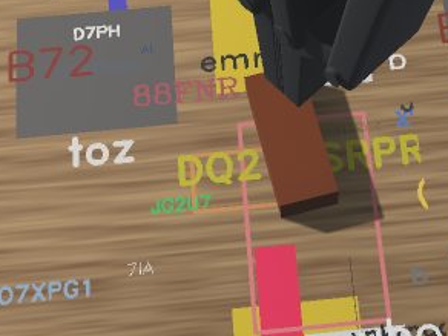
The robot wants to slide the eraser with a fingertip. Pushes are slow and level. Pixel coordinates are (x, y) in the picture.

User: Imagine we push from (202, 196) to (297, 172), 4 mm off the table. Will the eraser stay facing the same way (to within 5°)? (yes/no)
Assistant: no
